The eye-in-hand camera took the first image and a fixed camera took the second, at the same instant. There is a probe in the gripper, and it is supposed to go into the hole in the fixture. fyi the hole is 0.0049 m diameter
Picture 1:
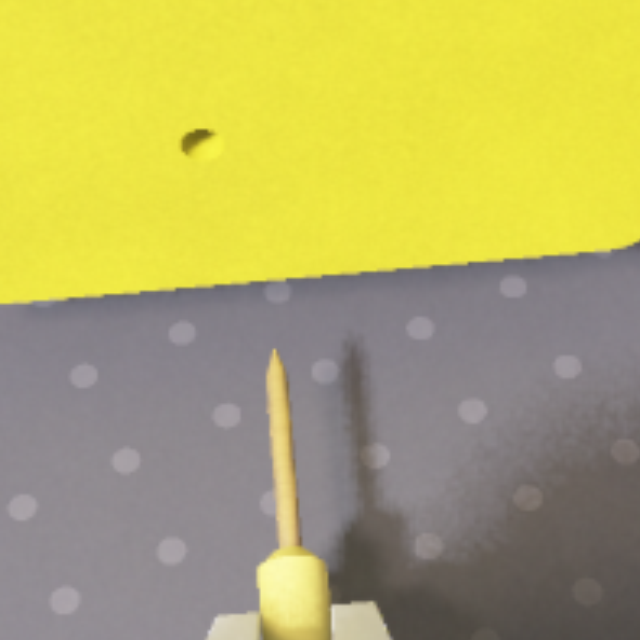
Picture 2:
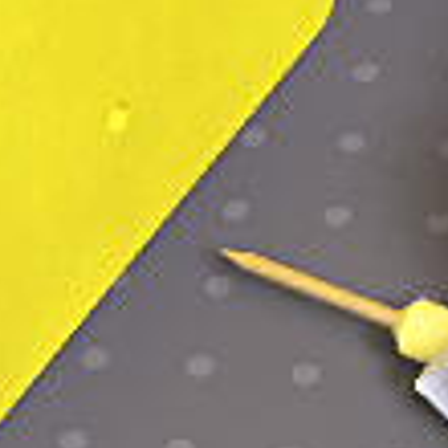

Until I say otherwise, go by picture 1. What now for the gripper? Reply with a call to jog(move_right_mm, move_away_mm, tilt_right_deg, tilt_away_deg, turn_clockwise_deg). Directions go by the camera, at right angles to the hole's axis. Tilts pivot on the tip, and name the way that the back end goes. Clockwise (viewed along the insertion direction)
jog(-6.7, -25.7, 0, 0, 0)
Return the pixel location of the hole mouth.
(202, 145)
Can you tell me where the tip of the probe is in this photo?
(274, 349)
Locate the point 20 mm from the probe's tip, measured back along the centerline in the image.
(286, 491)
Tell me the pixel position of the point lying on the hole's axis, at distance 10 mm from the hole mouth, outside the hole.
(206, 219)
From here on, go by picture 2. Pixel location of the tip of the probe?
(222, 251)
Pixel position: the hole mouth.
(117, 118)
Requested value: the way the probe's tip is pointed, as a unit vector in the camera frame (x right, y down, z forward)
[-0.84, -0.33, 0.43]
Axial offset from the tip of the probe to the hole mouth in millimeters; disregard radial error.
10 mm
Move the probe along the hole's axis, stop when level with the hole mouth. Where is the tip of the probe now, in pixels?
(160, 226)
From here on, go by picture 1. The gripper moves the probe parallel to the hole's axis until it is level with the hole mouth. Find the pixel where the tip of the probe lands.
(269, 281)
